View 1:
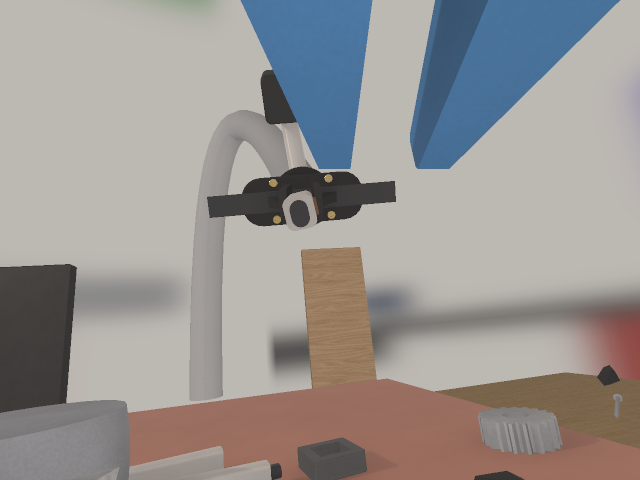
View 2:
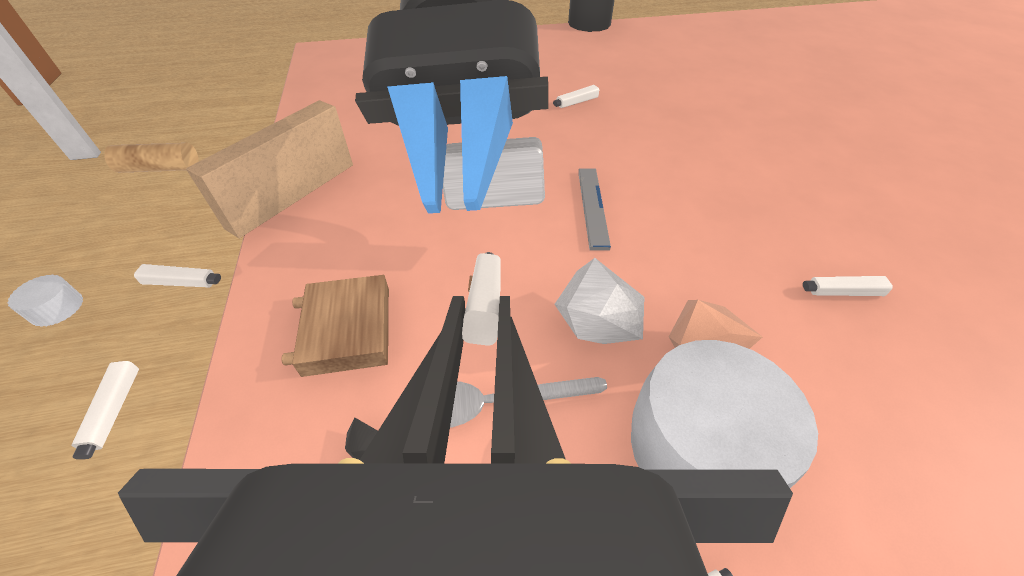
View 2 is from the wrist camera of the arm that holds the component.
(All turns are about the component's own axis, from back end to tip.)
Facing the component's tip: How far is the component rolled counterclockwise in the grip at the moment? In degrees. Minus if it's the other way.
8
